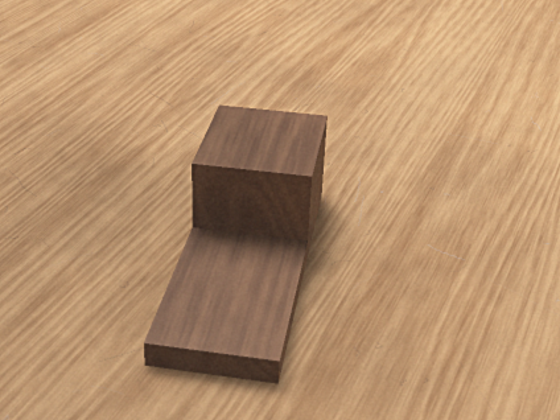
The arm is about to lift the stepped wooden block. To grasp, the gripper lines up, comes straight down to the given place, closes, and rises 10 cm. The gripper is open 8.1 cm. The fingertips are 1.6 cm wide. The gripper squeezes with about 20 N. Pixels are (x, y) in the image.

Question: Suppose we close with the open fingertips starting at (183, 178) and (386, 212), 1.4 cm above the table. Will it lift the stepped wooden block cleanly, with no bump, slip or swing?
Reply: Yes.
